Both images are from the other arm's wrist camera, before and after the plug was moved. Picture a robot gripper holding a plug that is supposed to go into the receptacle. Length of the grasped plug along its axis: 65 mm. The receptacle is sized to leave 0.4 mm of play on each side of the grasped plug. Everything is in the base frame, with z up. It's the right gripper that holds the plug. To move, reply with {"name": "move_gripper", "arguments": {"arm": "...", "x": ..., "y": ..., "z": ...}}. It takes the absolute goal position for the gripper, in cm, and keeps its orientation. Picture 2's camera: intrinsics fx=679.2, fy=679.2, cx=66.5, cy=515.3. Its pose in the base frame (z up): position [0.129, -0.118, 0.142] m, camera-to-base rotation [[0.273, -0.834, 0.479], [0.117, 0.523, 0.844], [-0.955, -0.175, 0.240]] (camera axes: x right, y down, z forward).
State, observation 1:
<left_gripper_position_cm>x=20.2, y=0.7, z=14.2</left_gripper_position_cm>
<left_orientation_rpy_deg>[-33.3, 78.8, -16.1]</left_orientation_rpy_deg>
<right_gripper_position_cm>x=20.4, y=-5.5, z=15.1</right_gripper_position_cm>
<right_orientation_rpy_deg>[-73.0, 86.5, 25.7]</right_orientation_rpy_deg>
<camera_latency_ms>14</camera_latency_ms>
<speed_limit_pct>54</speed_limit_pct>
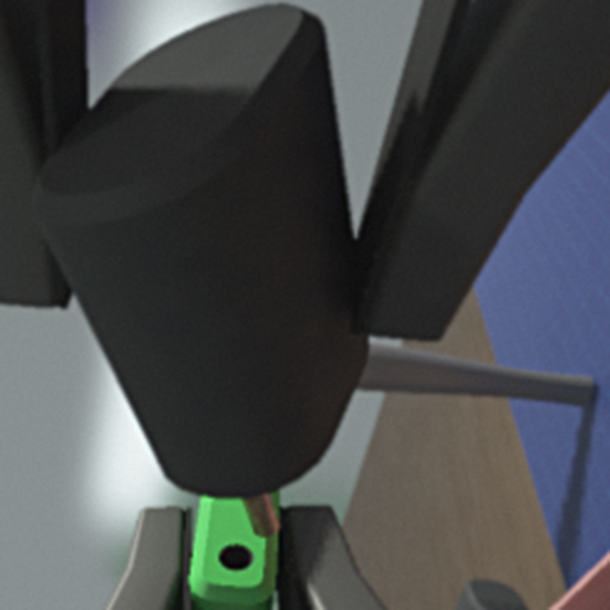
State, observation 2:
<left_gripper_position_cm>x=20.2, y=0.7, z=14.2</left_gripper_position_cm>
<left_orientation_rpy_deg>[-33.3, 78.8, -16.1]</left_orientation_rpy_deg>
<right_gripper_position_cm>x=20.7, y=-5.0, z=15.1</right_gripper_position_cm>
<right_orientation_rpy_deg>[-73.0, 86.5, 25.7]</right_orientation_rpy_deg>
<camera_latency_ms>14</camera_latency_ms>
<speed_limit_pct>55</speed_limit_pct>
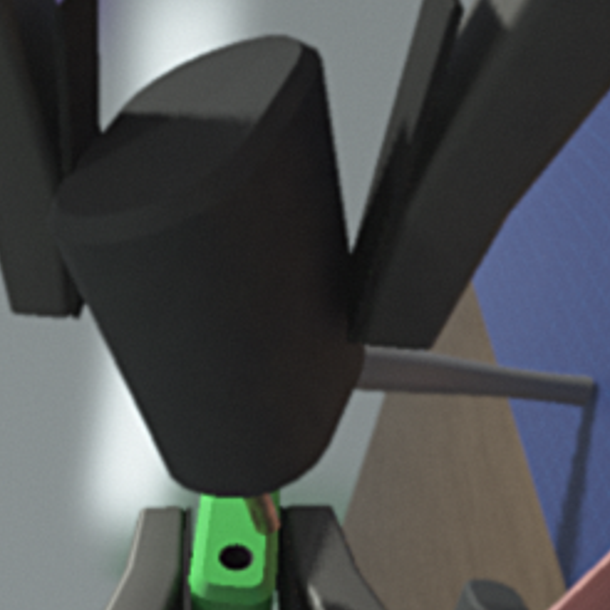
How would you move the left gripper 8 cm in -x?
{"name": "move_gripper", "arguments": {"arm": "left", "x": 12.2, "y": 0.7, "z": 14.2}}
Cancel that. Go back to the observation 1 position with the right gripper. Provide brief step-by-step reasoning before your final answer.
Now at x=20.7, y=-5.0, z=15.1
Move by x=-0.3, y=-0.5, z=0.0
x: 20.7 - 0.3 = 20.4
y: -5.0 - 0.5 = -5.5
z: 15.1 + 0.0 = 15.1
Answer: {"name": "move_gripper", "arguments": {"arm": "right", "x": 20.4, "y": -5.5, "z": 15.1}}
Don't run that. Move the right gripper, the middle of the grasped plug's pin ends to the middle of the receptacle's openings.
{"name": "move_gripper", "arguments": {"arm": "right", "x": 20.1, "y": -4.6, "z": 15.8}}
